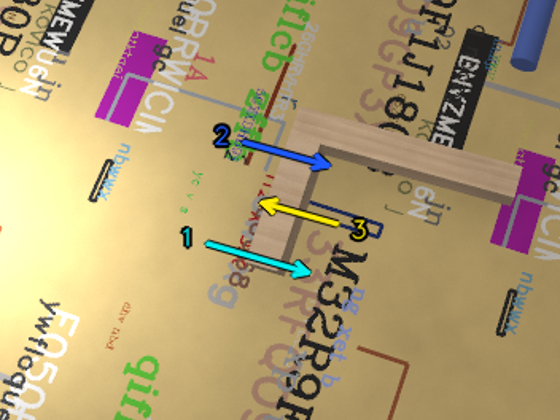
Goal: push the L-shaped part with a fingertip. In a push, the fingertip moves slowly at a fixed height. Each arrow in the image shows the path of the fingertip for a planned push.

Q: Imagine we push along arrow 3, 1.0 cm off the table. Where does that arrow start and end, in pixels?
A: From (336, 223) to (262, 202)

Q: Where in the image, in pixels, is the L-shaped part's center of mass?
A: (362, 174)

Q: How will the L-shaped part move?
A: It slides, and turns clockwise by about 15° (seen from above).
